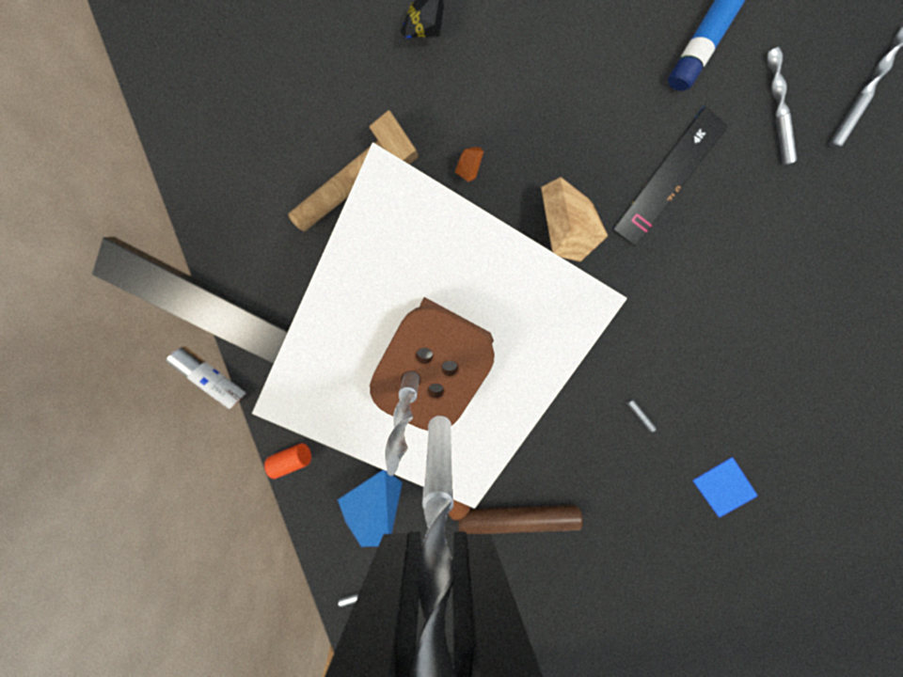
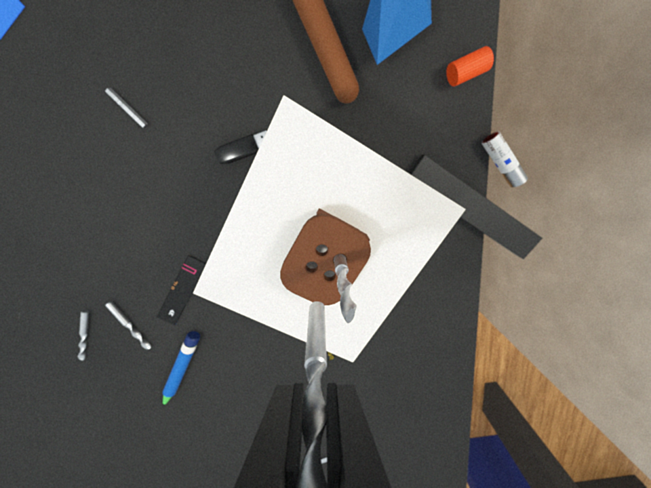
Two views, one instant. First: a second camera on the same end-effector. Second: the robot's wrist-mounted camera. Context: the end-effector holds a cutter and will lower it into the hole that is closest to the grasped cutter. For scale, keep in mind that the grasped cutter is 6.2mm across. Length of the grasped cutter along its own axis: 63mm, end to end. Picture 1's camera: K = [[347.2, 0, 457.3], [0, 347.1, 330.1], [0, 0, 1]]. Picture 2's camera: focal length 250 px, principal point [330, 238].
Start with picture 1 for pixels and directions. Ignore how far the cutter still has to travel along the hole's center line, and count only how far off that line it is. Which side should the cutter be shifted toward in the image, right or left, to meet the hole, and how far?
Right, 3.1 mm
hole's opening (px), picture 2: [311, 267]
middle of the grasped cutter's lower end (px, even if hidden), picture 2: [317, 307]
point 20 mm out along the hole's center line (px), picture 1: [450, 395]
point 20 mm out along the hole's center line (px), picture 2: [310, 286]
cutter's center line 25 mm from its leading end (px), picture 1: [438, 493]
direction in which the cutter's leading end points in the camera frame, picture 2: [-0.04, -0.32, 0.95]
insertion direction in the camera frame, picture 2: [-0.04, -0.32, 0.95]
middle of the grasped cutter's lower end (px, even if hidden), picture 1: [439, 424]
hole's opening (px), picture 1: [449, 369]
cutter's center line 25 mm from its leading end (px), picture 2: [315, 357]
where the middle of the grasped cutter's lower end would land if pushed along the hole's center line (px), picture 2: [317, 267]
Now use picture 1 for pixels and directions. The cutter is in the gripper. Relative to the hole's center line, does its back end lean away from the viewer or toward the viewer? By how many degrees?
0.0°
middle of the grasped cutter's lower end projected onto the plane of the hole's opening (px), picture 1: [441, 369]
